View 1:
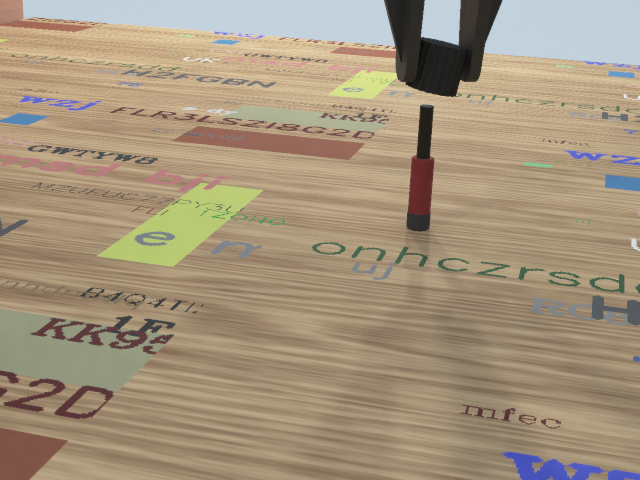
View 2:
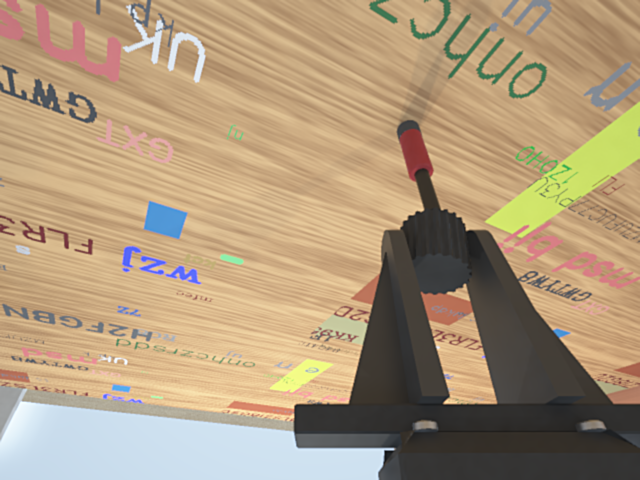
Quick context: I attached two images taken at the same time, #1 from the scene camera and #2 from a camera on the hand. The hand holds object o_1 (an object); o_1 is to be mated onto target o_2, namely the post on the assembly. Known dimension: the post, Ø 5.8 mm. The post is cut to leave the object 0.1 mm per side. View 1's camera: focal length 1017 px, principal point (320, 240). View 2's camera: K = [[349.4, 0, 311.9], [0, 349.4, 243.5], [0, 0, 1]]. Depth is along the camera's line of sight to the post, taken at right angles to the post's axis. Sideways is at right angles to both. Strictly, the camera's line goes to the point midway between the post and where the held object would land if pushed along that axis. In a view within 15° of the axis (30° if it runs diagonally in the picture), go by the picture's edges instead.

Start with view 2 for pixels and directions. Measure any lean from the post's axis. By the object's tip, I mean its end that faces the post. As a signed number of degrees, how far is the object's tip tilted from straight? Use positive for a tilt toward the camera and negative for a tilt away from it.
-5°

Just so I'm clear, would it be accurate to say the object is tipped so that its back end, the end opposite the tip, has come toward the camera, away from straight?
Yes

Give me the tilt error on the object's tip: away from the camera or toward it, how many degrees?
Away from the camera, 5°

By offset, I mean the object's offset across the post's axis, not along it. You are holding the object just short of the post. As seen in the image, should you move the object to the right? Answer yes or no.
Yes

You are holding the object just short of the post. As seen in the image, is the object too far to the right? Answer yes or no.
No

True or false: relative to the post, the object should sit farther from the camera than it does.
False

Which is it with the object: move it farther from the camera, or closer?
Move it closer to the camera, 0.9 mm.

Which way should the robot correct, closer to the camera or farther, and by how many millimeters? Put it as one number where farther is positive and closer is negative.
-0.9 mm

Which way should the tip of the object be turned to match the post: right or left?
Left

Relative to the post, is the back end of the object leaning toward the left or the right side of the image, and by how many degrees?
Toward the left side, 9 degrees
